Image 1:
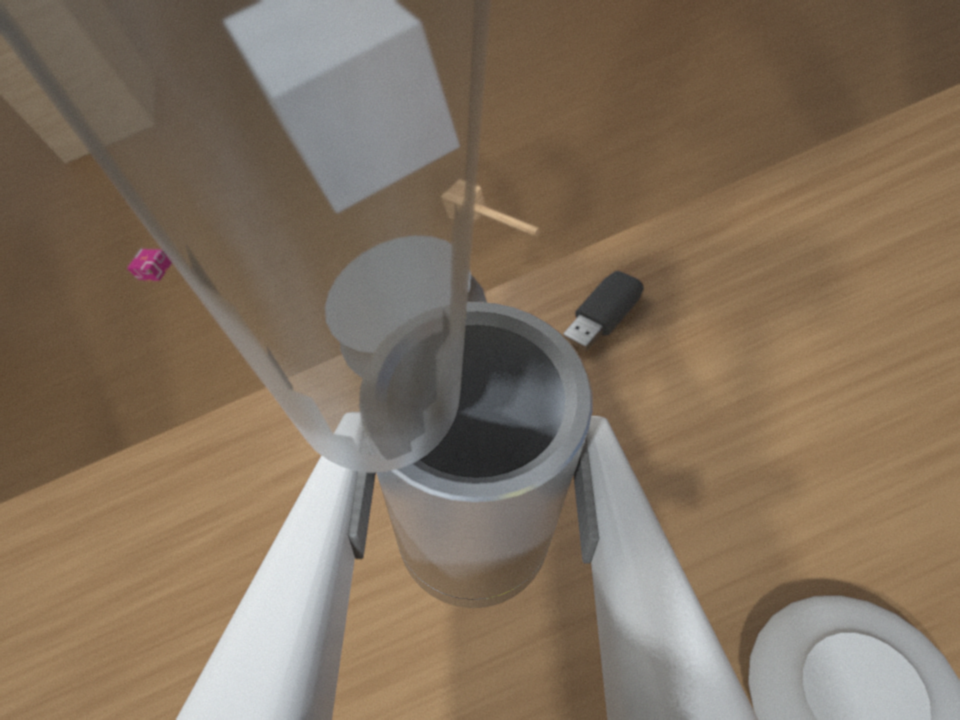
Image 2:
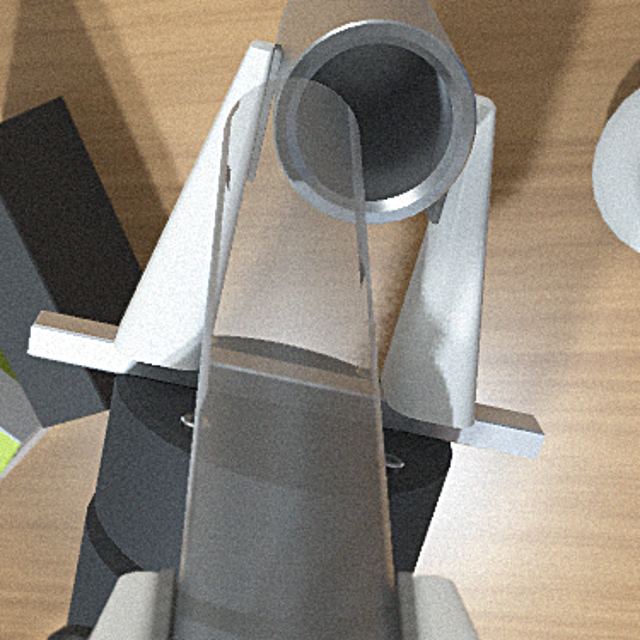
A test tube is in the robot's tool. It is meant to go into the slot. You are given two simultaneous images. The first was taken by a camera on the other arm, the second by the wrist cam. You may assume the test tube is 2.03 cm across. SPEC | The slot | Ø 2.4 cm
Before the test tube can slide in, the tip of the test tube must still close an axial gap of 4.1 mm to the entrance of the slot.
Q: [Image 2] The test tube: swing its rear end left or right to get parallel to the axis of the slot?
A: Right
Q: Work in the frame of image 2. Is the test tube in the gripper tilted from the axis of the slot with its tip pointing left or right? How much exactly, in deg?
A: 2° right
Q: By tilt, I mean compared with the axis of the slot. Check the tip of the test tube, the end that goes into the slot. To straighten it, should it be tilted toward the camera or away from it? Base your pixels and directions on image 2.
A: Away from it
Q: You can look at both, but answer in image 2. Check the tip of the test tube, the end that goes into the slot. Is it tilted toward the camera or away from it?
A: Toward the camera
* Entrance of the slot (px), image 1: (476, 389)
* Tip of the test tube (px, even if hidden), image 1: (377, 393)
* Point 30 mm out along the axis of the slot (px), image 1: (479, 218)
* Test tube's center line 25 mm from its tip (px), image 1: (350, 295)
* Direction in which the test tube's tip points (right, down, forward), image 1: [-0.06, 0.39, 0.92]
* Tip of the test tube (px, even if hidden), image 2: (291, 139)
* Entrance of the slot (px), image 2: (374, 128)
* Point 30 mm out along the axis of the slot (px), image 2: (389, 199)
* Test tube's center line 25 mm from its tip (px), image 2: (290, 236)
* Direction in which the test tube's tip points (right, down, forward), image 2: [0.01, -0.72, 0.69]
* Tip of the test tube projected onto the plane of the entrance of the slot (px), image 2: (291, 130)
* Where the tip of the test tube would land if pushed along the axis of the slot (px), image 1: (381, 409)
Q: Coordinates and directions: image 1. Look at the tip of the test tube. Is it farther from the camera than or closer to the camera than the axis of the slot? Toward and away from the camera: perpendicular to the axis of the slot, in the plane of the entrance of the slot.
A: Closer
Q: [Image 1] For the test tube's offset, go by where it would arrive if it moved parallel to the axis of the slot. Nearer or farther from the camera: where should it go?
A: farther
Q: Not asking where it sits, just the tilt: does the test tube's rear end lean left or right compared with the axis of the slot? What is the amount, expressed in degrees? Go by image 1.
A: 1° right
